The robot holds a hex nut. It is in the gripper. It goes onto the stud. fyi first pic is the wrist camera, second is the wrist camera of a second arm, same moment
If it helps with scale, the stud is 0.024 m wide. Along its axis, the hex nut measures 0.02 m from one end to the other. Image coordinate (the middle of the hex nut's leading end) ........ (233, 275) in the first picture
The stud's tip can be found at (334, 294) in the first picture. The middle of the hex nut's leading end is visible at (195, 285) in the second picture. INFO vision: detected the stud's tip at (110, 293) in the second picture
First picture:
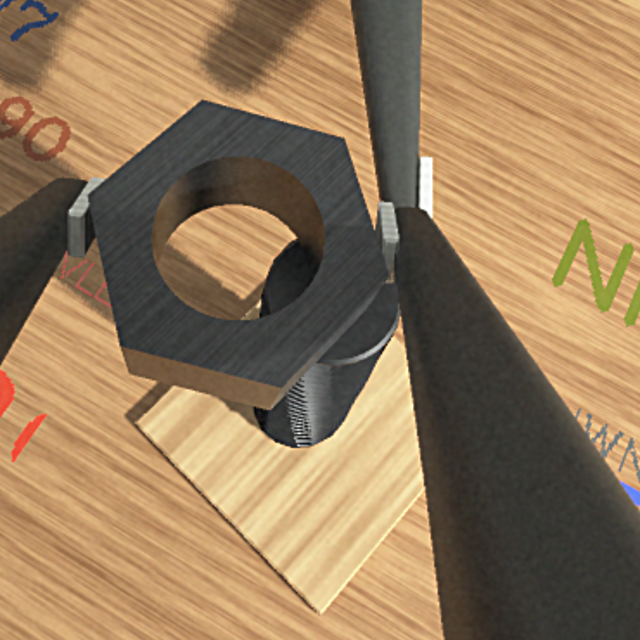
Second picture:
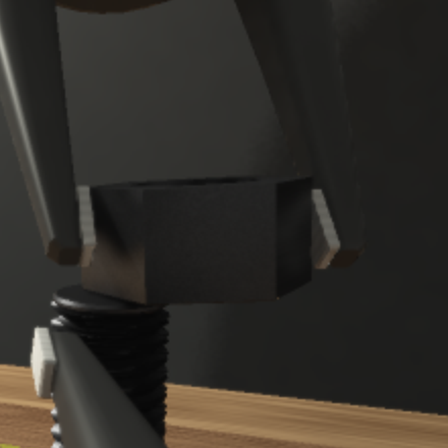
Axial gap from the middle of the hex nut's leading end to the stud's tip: 0.0014 m
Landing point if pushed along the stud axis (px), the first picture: (233, 278)
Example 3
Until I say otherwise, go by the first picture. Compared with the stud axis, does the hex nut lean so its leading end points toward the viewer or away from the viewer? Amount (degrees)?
2.5° away
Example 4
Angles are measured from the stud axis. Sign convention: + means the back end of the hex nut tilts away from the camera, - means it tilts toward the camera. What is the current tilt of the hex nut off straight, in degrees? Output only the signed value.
-2.5
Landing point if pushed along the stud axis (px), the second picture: (194, 292)
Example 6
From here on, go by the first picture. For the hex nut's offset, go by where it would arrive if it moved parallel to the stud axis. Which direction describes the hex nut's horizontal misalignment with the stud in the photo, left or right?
Left
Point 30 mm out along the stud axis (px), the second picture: (113, 140)
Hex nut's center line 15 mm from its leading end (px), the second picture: (193, 210)
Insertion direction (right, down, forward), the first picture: [-0.11, 0.44, 0.89]
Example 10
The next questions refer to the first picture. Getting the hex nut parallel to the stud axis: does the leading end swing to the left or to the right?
Right
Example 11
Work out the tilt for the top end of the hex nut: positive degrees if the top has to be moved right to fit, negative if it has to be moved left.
-2.5°
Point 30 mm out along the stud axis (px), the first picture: (356, 225)
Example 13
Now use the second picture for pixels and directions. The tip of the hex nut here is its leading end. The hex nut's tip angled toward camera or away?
toward
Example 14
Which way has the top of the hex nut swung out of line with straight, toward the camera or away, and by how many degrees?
Away from the camera, 2.0°
